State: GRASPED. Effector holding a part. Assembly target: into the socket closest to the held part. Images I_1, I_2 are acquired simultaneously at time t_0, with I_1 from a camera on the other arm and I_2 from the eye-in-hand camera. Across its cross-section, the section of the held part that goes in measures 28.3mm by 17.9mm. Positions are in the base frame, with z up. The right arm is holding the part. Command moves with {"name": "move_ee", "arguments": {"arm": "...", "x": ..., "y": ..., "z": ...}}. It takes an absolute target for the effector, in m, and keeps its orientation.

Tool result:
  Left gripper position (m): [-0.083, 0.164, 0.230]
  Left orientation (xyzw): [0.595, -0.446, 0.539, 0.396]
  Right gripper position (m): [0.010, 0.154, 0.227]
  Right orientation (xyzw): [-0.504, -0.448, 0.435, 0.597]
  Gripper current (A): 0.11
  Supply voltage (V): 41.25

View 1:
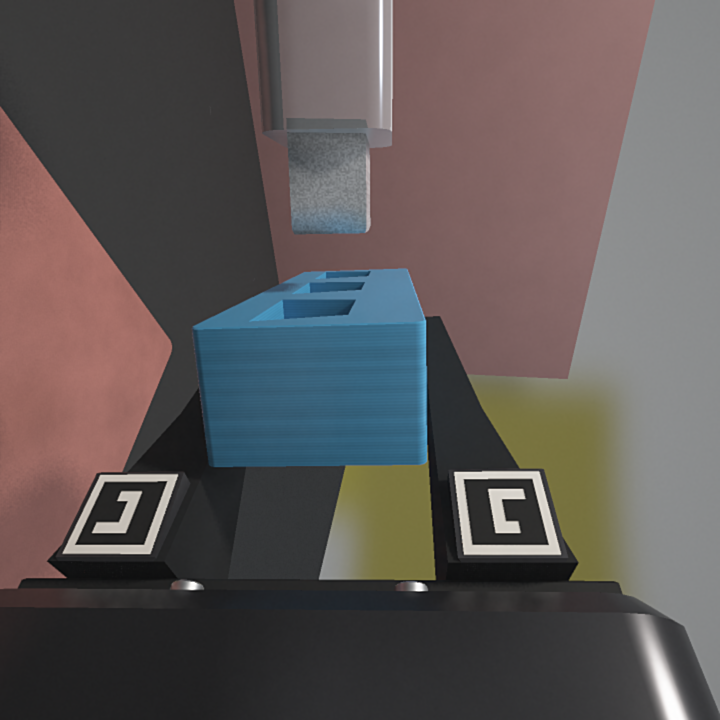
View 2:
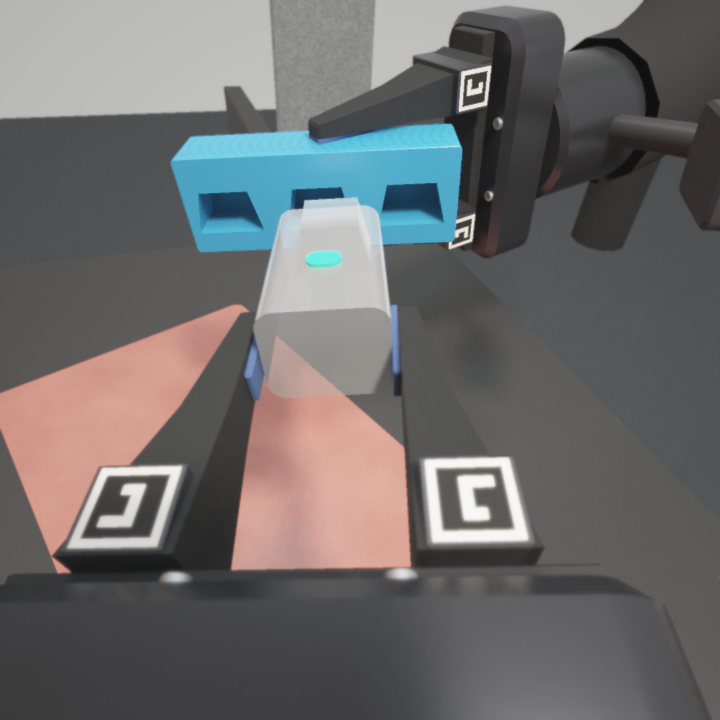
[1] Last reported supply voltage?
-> 41.25 V
